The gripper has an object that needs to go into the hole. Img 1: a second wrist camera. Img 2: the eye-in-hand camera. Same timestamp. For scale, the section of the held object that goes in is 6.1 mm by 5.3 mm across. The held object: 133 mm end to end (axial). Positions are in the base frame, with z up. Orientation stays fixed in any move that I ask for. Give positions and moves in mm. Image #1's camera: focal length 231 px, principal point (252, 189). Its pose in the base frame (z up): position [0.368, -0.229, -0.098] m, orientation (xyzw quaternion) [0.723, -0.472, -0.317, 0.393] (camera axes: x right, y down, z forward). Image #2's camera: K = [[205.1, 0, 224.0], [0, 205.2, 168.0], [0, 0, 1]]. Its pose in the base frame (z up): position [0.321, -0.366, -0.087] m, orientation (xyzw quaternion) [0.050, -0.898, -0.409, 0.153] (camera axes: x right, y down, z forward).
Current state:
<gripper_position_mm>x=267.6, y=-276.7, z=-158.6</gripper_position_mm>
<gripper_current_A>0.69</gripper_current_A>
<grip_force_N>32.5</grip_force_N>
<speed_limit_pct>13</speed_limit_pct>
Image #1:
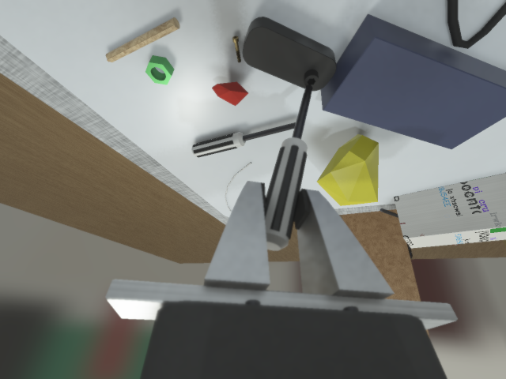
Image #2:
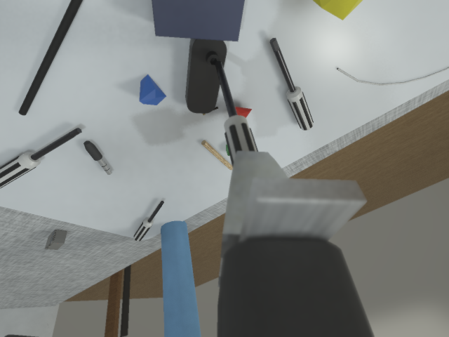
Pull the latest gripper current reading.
0.69 A
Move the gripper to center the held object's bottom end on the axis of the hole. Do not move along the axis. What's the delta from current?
x=3.5, y=-0.1, z=0.0
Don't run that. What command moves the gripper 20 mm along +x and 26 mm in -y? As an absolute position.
x=287.6, y=-302.7, z=-158.6
